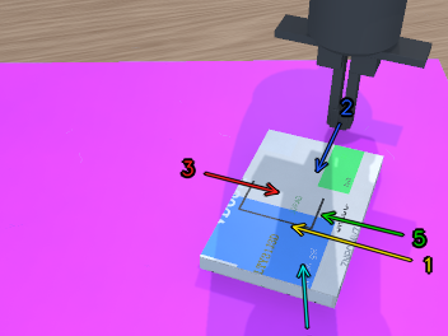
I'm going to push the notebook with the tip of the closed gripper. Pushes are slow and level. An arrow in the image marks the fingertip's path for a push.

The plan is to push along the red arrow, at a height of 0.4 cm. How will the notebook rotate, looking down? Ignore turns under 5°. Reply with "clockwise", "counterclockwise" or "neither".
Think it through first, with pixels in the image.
The push goes from (205, 173) to (276, 192).
In the image, it goes mostly right.
The center of mass is at (297, 208).
The push's line passes above the center of mass.
Pushing right, above the center of mass, turns it clockwise.
Answer: clockwise
